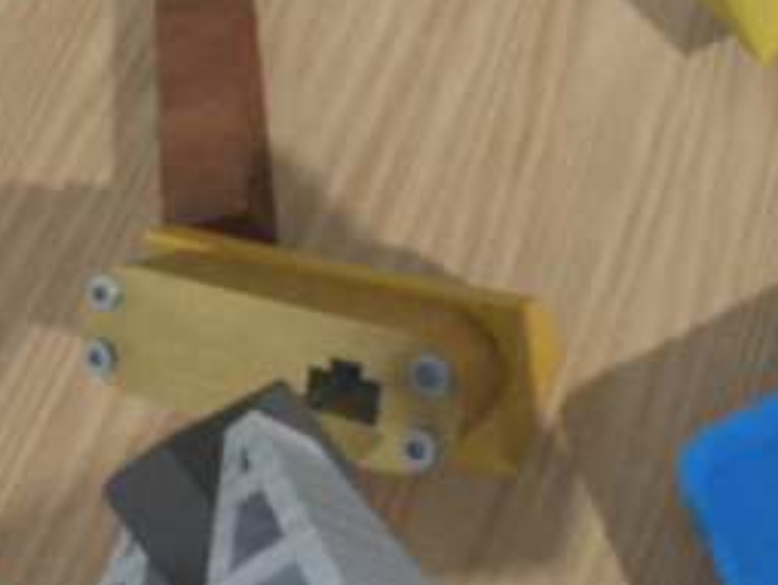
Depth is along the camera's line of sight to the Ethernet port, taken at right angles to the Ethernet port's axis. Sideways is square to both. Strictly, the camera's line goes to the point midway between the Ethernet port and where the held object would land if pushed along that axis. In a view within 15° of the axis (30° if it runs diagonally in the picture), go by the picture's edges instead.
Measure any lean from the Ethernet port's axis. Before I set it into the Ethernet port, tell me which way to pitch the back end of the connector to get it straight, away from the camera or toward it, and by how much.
Away from the camera by 3°
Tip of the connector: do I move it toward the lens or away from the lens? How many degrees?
Toward the lens, 3°
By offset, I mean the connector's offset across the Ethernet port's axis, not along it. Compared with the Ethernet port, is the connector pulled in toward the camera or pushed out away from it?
Pulled in
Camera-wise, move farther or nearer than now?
Farther
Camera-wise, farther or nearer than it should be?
Nearer
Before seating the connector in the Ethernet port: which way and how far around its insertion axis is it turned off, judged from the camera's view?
clockwise 42°
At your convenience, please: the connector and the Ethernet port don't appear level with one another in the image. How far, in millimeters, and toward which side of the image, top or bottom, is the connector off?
Toward the bottom, 3.1 mm
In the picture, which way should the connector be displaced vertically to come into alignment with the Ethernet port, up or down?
Up
